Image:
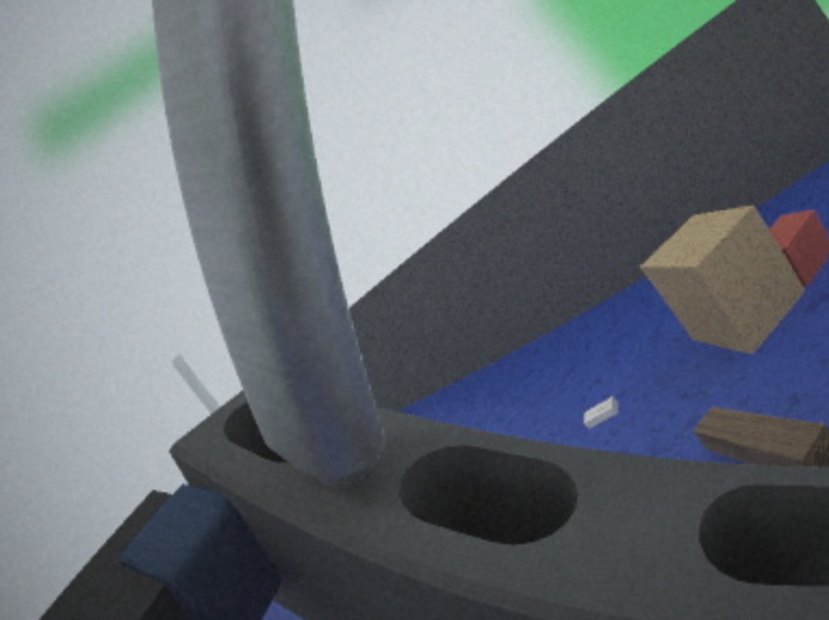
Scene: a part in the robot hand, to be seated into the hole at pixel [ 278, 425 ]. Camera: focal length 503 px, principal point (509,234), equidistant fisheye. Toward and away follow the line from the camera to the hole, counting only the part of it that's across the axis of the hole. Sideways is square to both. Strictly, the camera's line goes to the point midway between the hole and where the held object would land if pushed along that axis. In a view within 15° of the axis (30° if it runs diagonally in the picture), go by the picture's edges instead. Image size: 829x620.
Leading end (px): (333,465)
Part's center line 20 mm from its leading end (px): (274,297)
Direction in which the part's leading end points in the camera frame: [0.11, 0.95, 0.30]
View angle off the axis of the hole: 57°
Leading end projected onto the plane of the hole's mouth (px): (334,467)
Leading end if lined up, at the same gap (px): (277,423)
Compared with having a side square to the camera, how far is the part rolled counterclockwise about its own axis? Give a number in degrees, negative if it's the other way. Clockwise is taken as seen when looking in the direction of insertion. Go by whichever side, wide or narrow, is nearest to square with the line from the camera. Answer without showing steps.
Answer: 32
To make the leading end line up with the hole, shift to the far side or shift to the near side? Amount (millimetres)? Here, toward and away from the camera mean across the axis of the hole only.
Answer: 11.8 mm to the far side
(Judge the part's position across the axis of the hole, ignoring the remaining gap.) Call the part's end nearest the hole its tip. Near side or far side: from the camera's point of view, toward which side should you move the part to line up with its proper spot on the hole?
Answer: Far side
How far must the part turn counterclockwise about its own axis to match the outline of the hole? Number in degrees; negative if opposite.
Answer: 4
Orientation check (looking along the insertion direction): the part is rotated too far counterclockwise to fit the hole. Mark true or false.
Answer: False
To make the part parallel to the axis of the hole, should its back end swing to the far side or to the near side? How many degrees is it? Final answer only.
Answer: 1° to the near side
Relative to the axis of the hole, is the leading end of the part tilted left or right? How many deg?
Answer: 1° left
